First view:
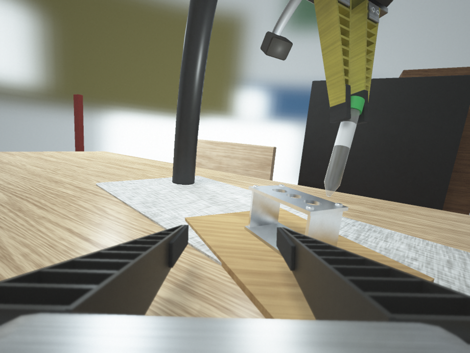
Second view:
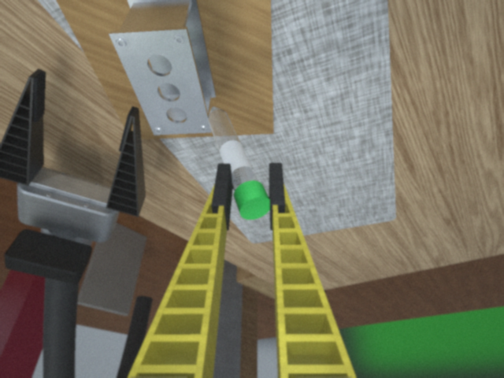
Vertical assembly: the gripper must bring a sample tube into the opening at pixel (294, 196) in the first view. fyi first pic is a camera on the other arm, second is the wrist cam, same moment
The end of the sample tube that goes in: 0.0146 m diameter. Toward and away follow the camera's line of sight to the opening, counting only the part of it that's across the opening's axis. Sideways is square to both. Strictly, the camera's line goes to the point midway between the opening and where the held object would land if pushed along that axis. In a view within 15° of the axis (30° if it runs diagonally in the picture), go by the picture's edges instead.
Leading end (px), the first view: [328, 196]
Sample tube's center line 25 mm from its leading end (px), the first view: [335, 171]
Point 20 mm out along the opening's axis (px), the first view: [297, 175]
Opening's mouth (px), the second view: [168, 92]
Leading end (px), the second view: [213, 108]
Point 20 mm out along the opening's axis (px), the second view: [163, 111]
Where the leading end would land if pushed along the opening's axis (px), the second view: [214, 107]
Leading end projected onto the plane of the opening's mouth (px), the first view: [327, 198]
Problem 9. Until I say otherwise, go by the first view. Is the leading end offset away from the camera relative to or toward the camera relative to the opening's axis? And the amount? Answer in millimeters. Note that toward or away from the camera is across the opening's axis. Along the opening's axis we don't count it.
14.0 mm away
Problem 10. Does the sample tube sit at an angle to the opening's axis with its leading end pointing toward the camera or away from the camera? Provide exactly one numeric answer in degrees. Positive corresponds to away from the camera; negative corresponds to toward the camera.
-18
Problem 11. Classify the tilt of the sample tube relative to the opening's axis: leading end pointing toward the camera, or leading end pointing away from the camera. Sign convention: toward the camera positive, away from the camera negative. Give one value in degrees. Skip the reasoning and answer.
18
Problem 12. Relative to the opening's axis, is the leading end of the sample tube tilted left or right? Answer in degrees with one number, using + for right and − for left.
-7
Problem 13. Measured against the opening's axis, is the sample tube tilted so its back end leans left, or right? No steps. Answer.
Right
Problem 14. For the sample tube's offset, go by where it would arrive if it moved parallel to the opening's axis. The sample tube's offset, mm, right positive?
30.0 mm
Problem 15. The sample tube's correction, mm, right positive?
-30.0 mm
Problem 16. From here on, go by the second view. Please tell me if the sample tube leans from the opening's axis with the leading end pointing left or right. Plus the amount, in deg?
15° left
